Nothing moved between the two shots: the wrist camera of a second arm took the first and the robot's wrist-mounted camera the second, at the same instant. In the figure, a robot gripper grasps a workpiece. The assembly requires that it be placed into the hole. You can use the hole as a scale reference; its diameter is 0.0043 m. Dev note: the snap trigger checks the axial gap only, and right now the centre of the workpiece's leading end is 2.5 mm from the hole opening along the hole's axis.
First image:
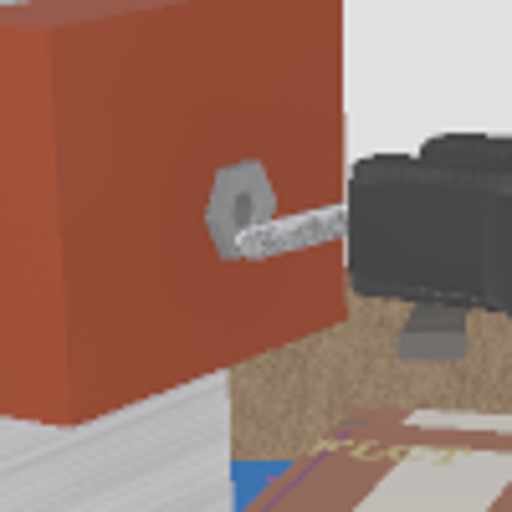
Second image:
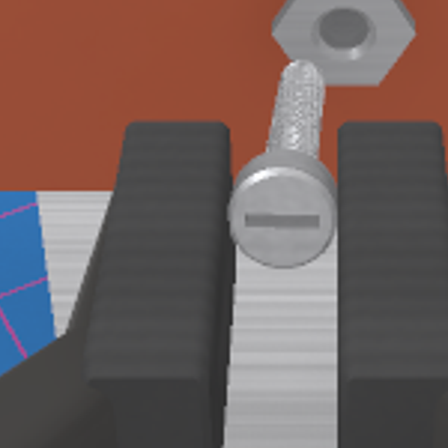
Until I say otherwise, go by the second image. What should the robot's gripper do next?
Swing the workpiece's rear end 17° farther from the camera, pivoting on its tip. Move the workpiece 3.6 mm right and 3.2 mm closer to the camera. Then push it straight in.
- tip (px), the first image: (247, 244)
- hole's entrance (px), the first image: (247, 210)
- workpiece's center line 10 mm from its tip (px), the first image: (311, 227)
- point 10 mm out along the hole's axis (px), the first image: (315, 217)
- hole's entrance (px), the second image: (343, 34)
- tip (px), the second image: (302, 80)
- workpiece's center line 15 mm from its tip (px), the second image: (293, 146)
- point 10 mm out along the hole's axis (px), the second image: (344, 104)
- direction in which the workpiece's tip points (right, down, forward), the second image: [0.03, -0.27, 0.96]
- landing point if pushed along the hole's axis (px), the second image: (303, 64)
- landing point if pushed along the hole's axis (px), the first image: (230, 242)
